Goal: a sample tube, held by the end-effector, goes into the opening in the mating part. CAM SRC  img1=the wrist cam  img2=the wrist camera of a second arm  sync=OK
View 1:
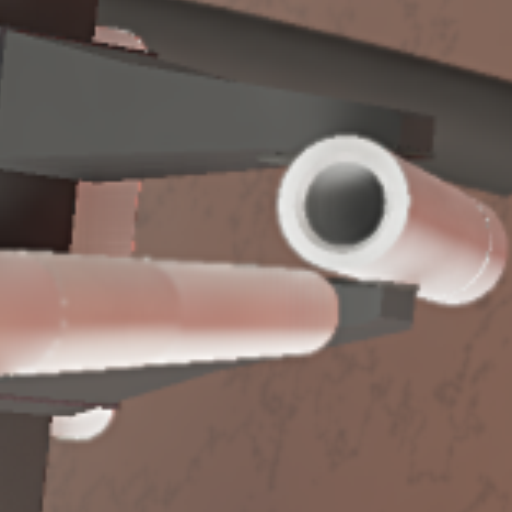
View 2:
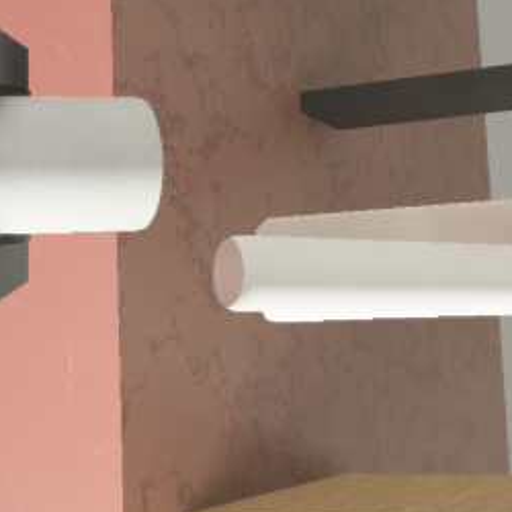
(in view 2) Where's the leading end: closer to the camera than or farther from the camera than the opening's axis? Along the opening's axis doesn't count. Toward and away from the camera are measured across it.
Farther
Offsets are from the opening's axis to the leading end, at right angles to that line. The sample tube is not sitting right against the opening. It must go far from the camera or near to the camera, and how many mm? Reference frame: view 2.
Near to the camera, by 1 mm.
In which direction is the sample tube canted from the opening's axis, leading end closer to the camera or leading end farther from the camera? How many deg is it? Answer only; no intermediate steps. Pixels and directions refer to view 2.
0 deg
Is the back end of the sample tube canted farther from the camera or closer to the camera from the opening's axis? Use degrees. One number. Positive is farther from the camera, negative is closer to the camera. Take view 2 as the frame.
0
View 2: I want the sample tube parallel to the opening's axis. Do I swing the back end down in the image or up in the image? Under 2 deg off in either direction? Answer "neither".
Up
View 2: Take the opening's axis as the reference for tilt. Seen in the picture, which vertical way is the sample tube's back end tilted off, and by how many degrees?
Down, 4°
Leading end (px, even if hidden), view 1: (301, 311)
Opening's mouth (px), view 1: (342, 203)
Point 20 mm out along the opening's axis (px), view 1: (286, 179)
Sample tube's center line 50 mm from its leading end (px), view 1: (108, 312)
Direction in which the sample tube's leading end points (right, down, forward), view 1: [0.36, -0.02, 0.93]
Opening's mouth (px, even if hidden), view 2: (136, 163)
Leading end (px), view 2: (228, 272)
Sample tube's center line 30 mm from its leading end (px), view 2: (461, 278)
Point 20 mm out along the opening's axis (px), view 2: (306, 162)
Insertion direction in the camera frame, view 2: [-0.92, 0.01, -0.39]
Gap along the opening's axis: 10 mm
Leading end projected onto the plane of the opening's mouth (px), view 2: (137, 277)
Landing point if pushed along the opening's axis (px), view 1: (330, 317)
